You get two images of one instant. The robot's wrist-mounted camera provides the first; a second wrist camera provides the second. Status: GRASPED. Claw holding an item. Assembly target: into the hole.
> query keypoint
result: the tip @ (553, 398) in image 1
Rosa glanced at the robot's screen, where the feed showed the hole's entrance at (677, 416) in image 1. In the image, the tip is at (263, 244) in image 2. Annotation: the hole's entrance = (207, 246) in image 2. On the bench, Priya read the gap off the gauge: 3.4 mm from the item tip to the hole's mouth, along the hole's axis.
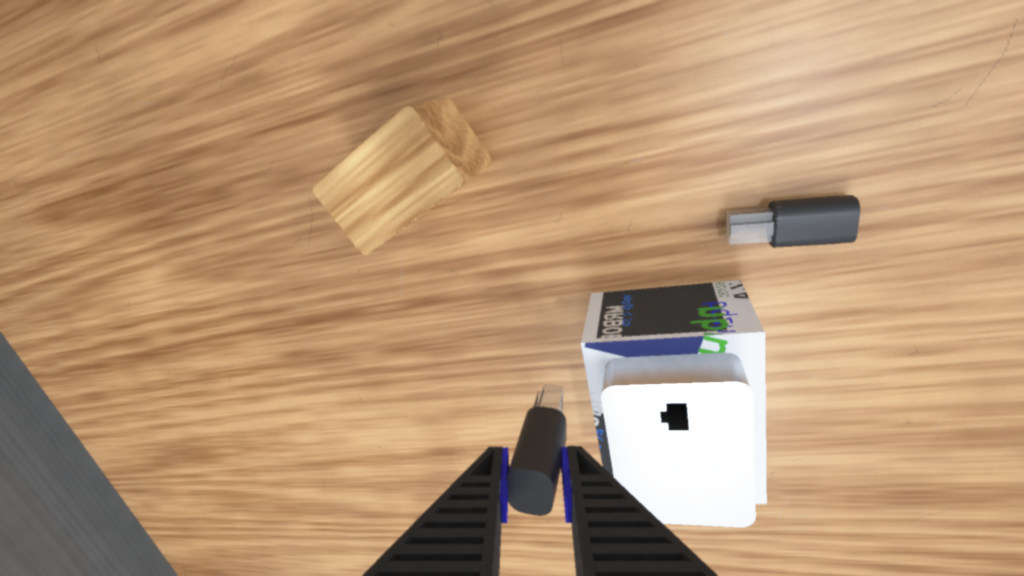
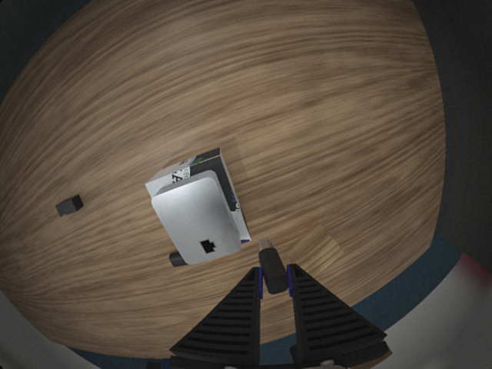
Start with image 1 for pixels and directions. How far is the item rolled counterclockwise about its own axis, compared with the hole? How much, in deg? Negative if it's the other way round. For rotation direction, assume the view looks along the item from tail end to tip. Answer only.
-10.3

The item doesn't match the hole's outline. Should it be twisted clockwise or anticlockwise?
anticlockwise

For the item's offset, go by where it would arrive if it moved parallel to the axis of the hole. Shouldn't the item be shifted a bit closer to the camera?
No

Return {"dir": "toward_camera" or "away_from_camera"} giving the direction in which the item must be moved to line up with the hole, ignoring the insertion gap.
{"dir": "away_from_camera"}

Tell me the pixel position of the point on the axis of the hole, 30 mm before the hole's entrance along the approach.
(684, 485)

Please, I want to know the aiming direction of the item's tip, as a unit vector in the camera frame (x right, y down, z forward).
[0.23, -0.41, 0.88]

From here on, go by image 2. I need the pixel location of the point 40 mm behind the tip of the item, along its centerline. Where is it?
(277, 283)

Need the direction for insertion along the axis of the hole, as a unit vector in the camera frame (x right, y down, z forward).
[-0.14, -0.32, 0.94]

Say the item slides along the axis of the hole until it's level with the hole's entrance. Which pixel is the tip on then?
(262, 241)

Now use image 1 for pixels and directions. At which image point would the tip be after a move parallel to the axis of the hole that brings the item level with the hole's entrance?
(555, 392)

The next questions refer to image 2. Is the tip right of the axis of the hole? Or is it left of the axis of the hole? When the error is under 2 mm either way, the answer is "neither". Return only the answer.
Right
